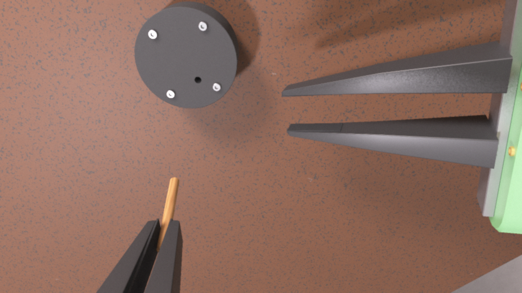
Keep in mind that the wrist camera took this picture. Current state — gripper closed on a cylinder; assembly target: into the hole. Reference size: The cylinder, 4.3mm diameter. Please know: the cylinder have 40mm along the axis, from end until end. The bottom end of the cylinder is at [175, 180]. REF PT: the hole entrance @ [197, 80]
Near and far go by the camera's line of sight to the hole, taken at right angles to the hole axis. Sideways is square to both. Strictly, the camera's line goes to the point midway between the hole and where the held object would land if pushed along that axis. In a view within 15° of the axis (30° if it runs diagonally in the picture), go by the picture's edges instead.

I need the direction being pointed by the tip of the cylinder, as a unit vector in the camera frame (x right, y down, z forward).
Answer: [-0.08, -0.62, 0.78]

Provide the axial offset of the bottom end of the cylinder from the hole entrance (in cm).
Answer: 8.93

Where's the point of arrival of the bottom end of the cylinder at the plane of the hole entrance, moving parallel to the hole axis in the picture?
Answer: [200, 107]

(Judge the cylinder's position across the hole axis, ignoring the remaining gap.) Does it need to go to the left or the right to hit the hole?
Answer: left

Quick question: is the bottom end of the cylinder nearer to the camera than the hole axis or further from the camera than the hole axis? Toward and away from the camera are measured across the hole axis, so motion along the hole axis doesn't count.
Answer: Further

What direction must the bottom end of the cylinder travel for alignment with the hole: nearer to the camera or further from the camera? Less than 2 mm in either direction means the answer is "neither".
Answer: Nearer

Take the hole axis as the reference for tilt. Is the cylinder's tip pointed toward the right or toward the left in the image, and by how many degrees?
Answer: Toward the left, 6°

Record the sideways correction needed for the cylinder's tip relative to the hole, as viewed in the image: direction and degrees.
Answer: Right, 6°

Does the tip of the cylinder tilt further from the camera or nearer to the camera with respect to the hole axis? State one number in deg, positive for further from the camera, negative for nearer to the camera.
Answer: -7

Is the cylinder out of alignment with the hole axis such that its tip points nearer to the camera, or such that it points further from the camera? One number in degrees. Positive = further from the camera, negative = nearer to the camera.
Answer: -7

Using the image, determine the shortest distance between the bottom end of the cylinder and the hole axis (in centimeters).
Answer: 2.02
